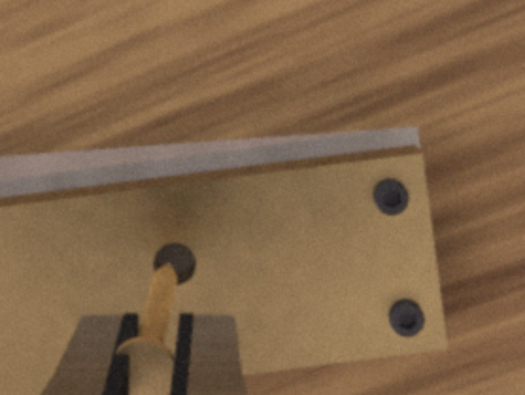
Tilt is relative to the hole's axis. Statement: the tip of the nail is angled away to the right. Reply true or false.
true
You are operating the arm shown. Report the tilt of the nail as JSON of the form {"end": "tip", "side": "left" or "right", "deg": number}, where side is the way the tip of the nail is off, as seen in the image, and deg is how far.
{"end": "tip", "side": "right", "deg": 2}
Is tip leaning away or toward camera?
toward
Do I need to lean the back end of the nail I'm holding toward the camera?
Yes.
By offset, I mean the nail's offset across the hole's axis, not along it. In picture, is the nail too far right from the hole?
No
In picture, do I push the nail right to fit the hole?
Yes
